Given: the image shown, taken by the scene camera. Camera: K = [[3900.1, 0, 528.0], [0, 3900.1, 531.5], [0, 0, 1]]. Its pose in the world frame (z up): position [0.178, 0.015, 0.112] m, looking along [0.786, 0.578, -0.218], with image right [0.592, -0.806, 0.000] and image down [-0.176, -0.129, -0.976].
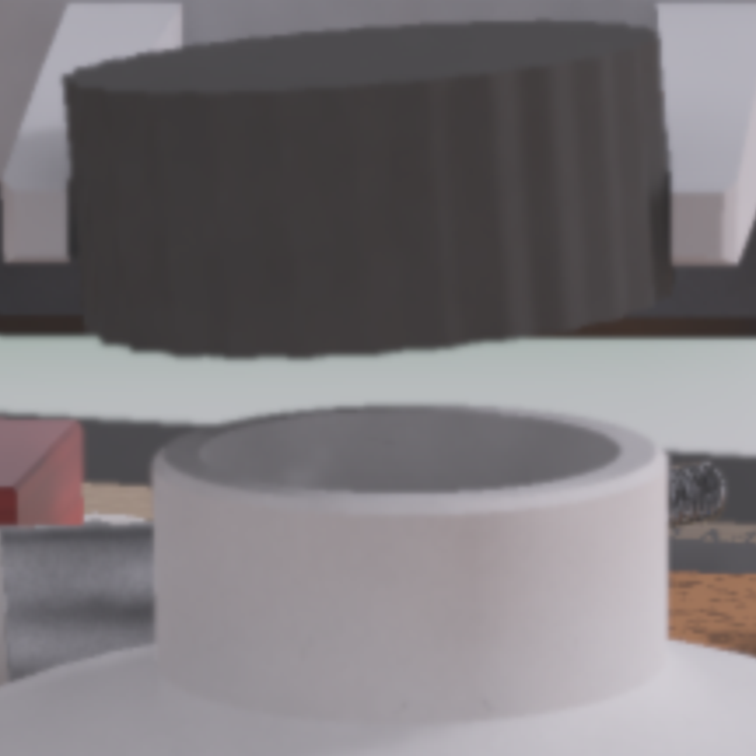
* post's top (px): (410,449)
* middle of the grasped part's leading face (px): (380,304)
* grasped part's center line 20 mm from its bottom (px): (362,71)
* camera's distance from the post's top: 33.4 cm
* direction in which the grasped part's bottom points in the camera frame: [0.07, 0.97, 0.22]
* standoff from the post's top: 12.0 mm
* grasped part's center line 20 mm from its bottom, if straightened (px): (378,71)
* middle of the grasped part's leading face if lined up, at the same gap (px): (409,311)
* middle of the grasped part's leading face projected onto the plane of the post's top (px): (381,442)
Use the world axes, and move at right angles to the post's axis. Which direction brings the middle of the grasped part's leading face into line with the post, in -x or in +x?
-x
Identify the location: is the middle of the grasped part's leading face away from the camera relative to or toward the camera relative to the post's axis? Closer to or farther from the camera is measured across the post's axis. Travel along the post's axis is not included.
away
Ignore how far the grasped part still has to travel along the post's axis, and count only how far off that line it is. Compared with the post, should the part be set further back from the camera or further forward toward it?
Further forward
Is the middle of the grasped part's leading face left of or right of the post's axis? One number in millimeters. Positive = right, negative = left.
-2.5
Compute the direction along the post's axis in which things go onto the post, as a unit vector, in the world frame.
[0.00, 0.00, -1.00]
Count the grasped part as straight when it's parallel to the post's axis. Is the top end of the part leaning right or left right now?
Left
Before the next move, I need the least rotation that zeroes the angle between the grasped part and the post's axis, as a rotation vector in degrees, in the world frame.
[3, 2, 0]
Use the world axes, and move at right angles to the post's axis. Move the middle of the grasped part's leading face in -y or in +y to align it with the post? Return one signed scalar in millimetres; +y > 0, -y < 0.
-4.0
